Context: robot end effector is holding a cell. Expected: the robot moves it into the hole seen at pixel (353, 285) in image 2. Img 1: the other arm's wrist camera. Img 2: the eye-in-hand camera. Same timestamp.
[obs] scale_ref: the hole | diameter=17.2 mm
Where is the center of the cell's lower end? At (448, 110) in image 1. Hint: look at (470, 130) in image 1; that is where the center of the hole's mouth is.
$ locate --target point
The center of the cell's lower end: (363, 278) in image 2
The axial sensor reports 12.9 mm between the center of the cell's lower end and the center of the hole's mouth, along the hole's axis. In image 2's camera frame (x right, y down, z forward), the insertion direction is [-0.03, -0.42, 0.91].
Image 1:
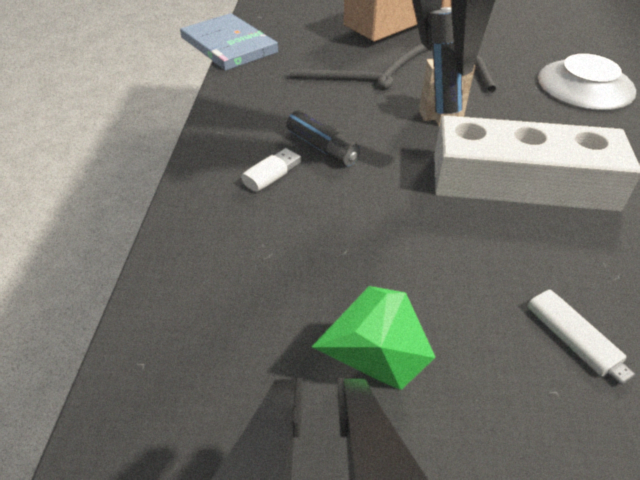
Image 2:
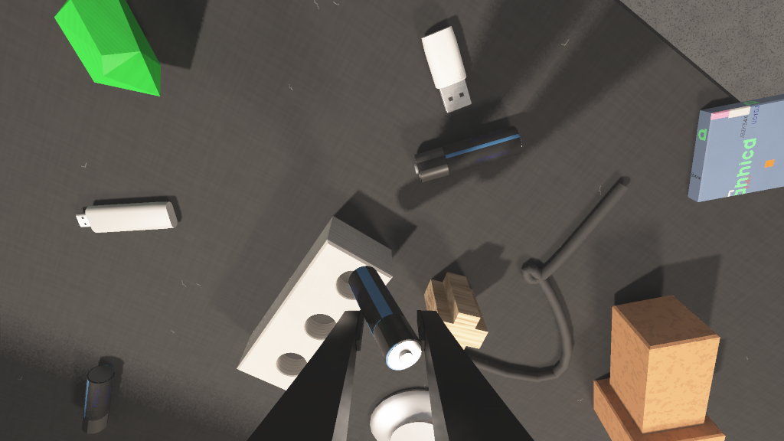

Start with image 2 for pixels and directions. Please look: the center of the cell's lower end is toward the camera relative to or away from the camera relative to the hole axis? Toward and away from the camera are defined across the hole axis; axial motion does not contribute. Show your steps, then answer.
Image 2: tip at (363, 278), hole at (353, 285)
Image 1: tip at (448, 110), hole at (470, 130)
Let g be the gap along the axis, d the offset away from image 2's camera, and s the offset to the right in image 2
s ≈ 4.6 mm
In image 2 it looks -3.4 mm out along the axis: 0.58 g + 0.81 d - 0.02 s = -3.4
In image 1 it looks 8.2 mm out along the axis: 0.84 g + 0.34 d + 0.42 s = 8.2
Solving: g = 12.8 mm, d = -13.3 mm
Final answer: Toward
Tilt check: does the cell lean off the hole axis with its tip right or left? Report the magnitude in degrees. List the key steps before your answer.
Tip at (363, 278)
50 mm back along its center line: (405, 355)
If it were straight, that would be at (357, 361)
The difference has a component of 47.0 px right
At about 2.85 px/mm, that's 47.0 / 2.85 = 16.5 mm
Its tail end leans asin(16.5 / 50) = 19° that way, so its tip points left
Final answer: Left, 19°
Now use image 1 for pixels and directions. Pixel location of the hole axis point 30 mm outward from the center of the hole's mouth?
(481, 81)
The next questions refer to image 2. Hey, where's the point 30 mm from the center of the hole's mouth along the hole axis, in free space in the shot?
(348, 326)
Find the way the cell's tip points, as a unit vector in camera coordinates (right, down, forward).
[-0.36, -0.40, 0.84]
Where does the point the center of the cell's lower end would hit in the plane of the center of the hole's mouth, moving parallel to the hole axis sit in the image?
(364, 263)
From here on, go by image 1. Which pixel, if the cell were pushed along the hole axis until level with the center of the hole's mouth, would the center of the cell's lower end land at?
(444, 131)
